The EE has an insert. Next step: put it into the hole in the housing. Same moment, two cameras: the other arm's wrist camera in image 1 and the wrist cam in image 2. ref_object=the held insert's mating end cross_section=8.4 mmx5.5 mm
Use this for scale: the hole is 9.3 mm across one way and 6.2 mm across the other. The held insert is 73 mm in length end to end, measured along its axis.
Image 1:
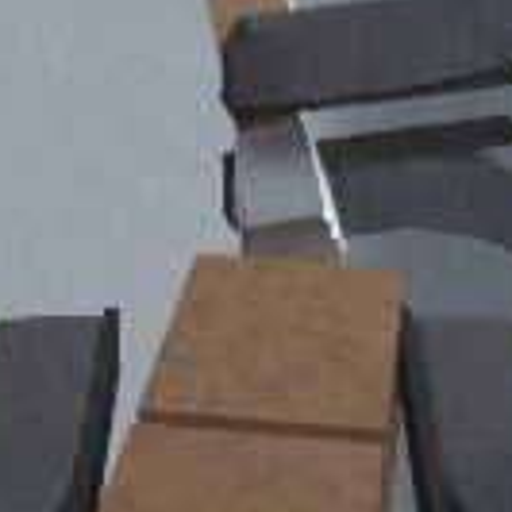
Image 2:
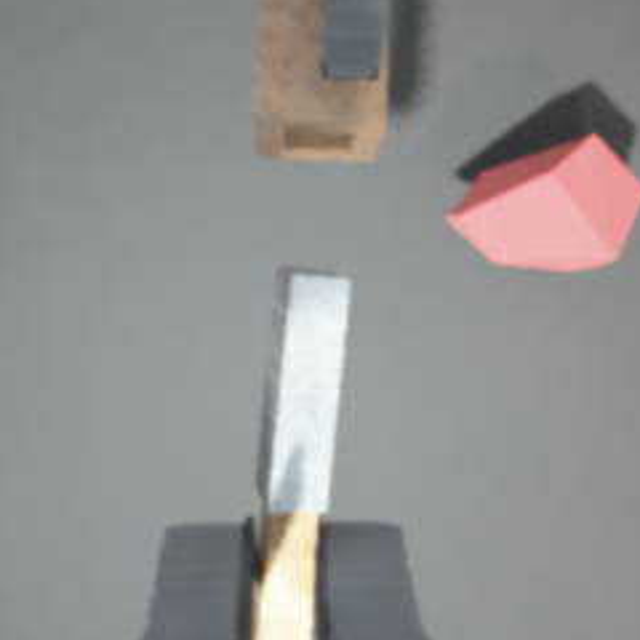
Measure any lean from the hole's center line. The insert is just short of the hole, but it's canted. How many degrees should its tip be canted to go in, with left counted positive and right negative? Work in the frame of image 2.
+4°
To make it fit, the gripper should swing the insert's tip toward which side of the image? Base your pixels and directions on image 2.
Left
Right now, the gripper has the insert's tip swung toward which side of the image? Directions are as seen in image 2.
Right
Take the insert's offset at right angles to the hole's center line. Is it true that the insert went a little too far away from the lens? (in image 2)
Yes
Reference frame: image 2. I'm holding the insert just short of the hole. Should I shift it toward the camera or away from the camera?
I should shift it toward the camera.
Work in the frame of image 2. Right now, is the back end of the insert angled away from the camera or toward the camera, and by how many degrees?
Away from the camera, 11 degrees
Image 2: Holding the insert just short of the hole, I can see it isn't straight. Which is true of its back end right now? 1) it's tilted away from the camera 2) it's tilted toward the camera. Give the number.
1
